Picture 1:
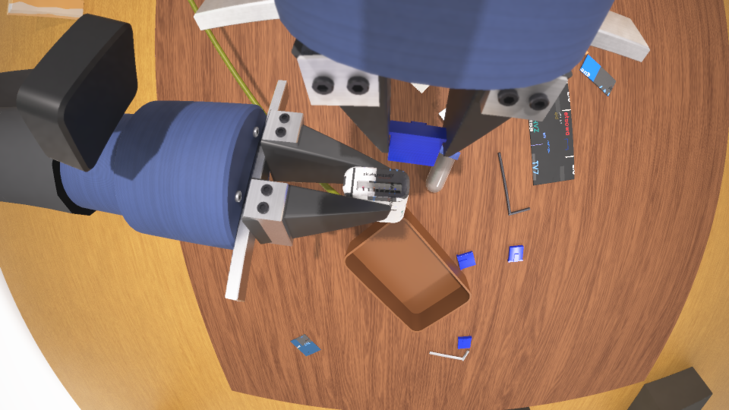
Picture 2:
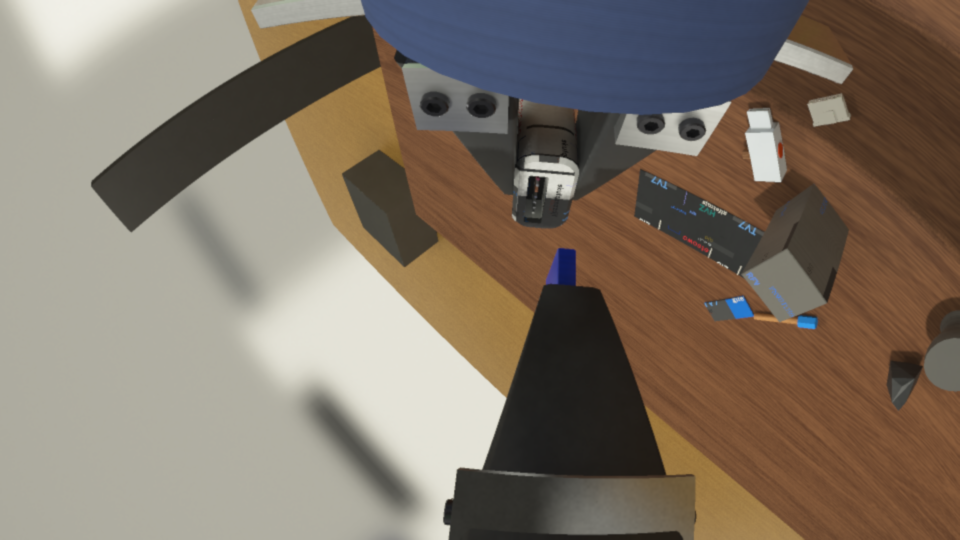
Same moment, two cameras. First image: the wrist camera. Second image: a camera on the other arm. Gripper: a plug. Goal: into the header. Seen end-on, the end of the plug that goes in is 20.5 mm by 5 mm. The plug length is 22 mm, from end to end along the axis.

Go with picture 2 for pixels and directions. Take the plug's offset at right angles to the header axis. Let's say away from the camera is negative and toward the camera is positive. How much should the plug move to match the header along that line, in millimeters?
+14.1 mm
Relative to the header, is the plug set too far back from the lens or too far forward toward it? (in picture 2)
Too far back from the lens, 14.1 mm.
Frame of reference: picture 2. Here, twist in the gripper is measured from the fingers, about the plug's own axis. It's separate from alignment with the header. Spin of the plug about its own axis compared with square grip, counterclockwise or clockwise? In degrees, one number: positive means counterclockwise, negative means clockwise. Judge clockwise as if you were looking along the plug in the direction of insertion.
-3
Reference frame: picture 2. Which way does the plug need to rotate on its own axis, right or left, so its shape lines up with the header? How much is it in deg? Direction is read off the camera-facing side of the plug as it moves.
Left, 3°
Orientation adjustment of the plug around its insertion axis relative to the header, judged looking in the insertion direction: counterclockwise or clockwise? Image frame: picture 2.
counterclockwise
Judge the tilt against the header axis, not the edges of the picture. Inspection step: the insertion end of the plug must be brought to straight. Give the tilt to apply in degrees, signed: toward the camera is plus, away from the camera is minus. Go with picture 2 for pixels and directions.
-2°
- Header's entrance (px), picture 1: (379, 186)
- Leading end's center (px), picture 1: (411, 158)
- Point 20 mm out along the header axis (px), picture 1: (379, 165)
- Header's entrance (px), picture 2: (535, 201)
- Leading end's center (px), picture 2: (559, 265)
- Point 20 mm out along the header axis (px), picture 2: (533, 263)
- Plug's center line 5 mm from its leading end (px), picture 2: (559, 281)
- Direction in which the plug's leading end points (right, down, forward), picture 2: [0.10, -0.89, 0.45]
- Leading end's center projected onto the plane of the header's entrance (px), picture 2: (560, 230)
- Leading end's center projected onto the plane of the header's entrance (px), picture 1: (408, 171)
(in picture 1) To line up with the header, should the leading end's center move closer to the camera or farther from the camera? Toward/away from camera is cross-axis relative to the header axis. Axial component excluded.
Closer
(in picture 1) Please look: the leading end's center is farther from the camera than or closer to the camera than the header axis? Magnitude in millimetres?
Farther, 9.4 mm
